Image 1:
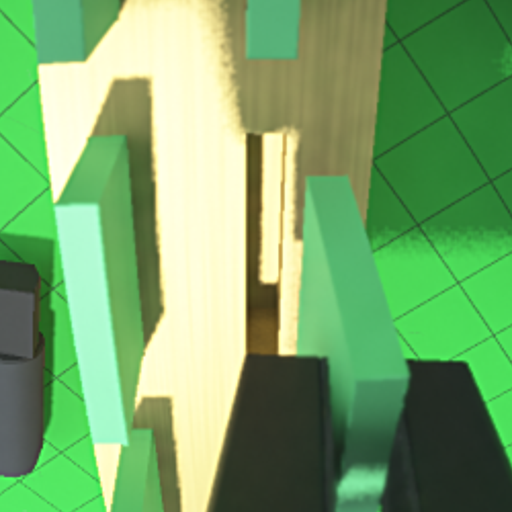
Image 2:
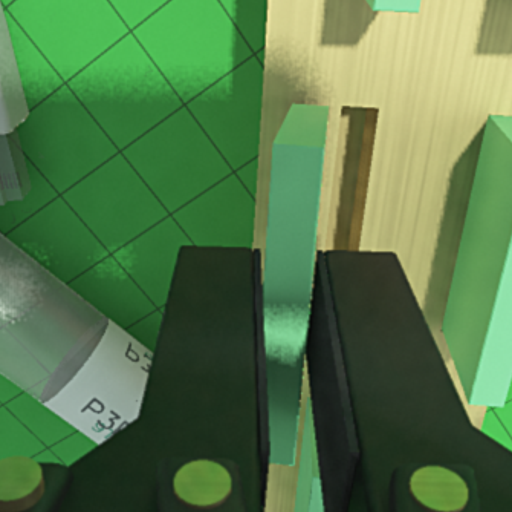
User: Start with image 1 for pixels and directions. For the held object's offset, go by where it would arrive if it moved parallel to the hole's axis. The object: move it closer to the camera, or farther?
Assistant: Closer
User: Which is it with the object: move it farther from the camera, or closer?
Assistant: Move it closer to the camera, 2 mm.
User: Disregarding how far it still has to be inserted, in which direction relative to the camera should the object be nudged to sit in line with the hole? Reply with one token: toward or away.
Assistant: toward
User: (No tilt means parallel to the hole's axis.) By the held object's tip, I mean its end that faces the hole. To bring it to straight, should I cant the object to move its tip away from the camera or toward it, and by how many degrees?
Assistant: Tip away from the camera, 9°
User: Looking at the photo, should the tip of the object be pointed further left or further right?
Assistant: It should be pointed further right.
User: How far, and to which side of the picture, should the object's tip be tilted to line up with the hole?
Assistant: 4° to the right
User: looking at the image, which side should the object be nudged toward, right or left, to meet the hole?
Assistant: left
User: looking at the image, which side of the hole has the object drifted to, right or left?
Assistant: right
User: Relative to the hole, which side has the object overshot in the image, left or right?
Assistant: Right
